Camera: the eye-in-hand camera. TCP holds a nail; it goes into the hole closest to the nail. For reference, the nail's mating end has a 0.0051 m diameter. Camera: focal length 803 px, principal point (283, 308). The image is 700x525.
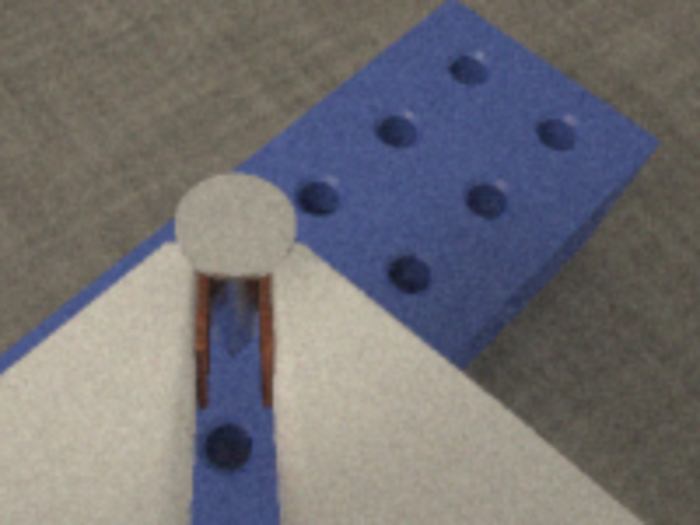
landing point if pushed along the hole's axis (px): (236, 428)
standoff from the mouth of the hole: 30.2 mm
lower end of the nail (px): (233, 355)
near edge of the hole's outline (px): (230, 468)
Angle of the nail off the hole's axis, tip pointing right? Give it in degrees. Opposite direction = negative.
-1
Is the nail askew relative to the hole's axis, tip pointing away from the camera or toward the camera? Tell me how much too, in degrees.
toward, 2 degrees
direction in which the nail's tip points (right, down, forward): [-0.06, 0.46, 0.89]
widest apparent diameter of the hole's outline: 48 px
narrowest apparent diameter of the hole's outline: 47 px
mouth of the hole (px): (228, 445)
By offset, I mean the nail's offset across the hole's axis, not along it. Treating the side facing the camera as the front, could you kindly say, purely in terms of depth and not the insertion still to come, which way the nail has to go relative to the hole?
Toward the front
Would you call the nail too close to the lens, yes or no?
No
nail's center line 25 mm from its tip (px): (235, 250)
